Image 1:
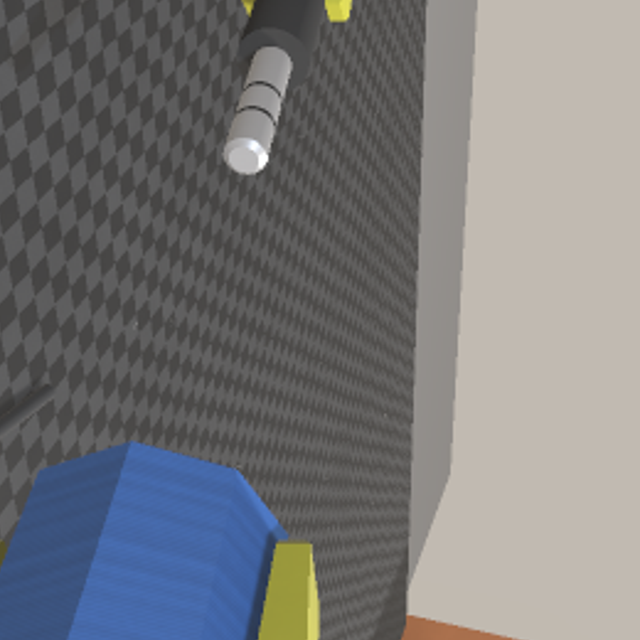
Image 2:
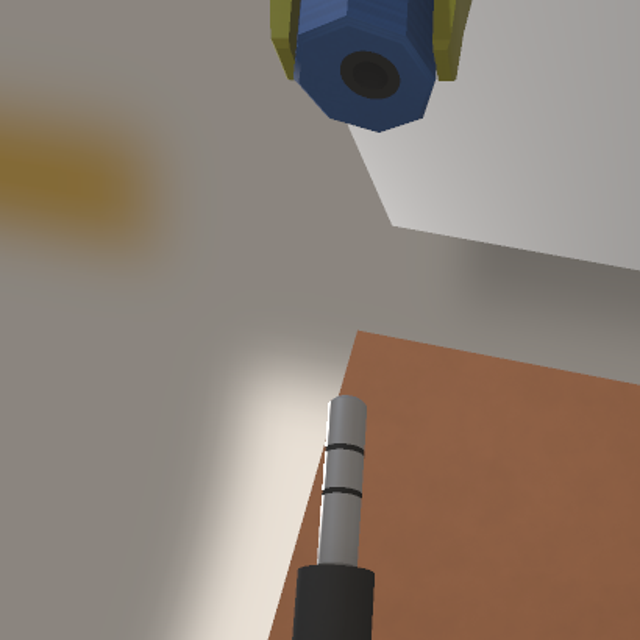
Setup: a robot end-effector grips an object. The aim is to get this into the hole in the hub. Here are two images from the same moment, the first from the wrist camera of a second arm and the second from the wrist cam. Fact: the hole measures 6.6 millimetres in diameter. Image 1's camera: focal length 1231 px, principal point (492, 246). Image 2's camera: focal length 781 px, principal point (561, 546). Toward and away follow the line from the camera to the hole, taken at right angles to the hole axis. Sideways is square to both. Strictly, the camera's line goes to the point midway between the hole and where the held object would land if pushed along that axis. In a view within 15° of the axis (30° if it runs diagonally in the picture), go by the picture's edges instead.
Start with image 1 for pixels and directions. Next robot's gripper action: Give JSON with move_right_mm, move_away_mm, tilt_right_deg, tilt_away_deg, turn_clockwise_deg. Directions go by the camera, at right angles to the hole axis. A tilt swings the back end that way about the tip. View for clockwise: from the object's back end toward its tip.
{"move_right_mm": 0.0, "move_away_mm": 0.0, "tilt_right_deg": 0, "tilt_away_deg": 0, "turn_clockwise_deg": 0}

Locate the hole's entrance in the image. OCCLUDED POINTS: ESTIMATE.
(138, 515)

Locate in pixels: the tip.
(243, 159)

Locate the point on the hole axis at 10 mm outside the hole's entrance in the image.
(159, 444)

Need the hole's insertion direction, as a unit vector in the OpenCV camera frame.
[0.00, 0.60, -0.80]

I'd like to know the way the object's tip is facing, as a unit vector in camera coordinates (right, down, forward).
[0.00, 0.60, -0.80]

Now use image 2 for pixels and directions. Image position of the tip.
(348, 400)

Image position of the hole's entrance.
(370, 75)

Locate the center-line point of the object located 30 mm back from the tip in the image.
(336, 572)

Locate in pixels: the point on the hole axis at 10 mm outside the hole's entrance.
(367, 119)

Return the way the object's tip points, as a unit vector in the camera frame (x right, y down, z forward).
[0.00, -0.97, 0.24]

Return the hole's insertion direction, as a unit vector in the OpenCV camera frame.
[0.00, -0.97, 0.24]

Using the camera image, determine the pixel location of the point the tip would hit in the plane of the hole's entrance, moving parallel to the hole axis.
(370, 75)

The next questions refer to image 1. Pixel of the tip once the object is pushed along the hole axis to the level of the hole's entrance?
(138, 515)
